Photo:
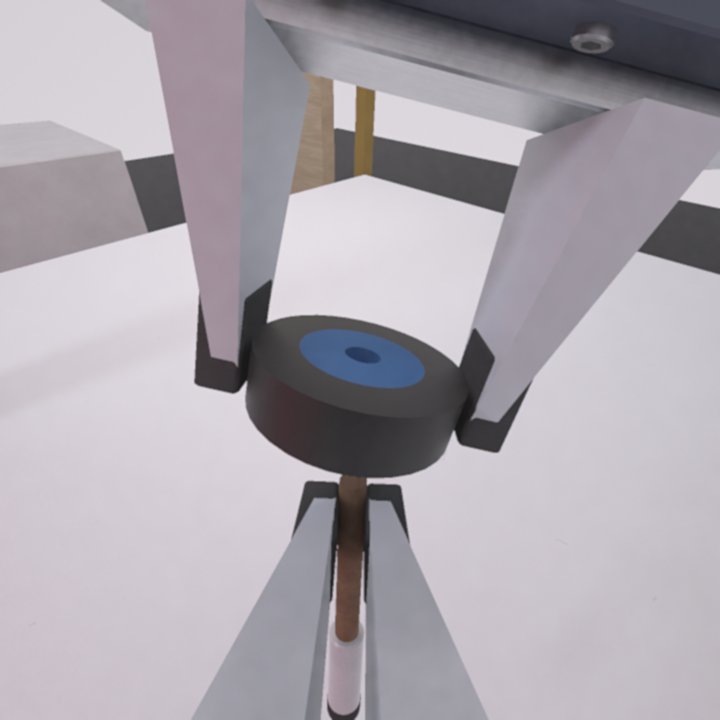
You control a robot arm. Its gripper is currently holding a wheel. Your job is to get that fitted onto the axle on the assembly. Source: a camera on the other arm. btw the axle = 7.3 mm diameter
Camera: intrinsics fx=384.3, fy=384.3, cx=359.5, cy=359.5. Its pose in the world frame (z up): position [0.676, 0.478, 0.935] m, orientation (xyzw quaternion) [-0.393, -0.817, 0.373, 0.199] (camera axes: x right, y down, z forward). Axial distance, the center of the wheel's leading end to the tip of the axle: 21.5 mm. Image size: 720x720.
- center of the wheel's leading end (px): (349, 408)
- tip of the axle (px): (353, 480)
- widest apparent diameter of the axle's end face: 28 px
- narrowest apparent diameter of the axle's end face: 17 px
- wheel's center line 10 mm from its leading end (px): (358, 371)
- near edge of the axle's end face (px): (353, 489)
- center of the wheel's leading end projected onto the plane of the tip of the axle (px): (346, 486)
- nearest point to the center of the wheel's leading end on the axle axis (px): (356, 404)
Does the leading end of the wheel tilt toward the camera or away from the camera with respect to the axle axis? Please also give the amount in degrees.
away, 6°
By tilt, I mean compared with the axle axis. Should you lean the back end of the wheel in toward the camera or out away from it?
away
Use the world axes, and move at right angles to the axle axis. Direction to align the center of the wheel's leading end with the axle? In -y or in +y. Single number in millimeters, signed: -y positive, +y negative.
0.1
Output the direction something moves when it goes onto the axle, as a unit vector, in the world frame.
[0.30, 0.22, -0.93]
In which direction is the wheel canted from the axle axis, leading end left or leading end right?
left
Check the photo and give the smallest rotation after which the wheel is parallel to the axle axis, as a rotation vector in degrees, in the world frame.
[11, 1, 4]
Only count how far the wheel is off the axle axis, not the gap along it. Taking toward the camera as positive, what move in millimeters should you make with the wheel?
-2.6 mm
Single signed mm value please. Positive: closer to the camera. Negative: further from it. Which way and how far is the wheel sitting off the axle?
2.6
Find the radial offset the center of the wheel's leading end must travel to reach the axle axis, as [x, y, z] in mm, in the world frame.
[-2.9, -0.1, -1.0]
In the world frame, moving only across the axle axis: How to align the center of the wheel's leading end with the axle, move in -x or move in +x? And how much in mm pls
-x, 2.9 mm
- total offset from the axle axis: 3.0 mm
